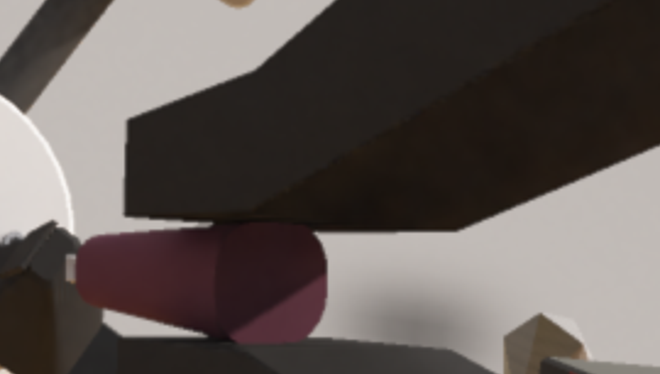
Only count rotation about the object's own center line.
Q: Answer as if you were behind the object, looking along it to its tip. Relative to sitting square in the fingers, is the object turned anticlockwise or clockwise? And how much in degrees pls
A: 3 deg anticlockwise
